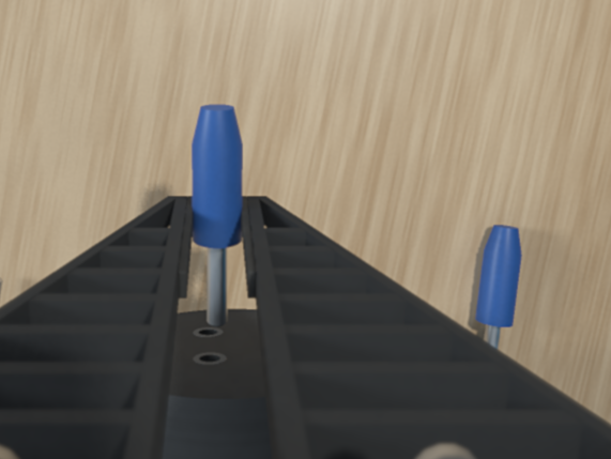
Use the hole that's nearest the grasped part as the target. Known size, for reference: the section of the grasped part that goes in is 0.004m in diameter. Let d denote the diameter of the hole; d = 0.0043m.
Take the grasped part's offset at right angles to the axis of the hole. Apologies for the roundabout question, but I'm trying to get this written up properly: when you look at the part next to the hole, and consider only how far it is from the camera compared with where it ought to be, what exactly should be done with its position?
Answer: Move it closer to the camera
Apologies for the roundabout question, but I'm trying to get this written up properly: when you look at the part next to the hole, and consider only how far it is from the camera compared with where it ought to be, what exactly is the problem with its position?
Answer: It's too far from the camera
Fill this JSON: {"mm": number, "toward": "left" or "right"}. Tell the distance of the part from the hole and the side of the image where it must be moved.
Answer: {"mm": 1.6, "toward": "left"}
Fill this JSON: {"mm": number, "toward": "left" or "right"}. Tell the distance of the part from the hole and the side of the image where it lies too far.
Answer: {"mm": 1.6, "toward": "right"}
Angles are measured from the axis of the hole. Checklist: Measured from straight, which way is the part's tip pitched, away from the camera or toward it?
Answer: The tip is pitched 10° away from the camera.
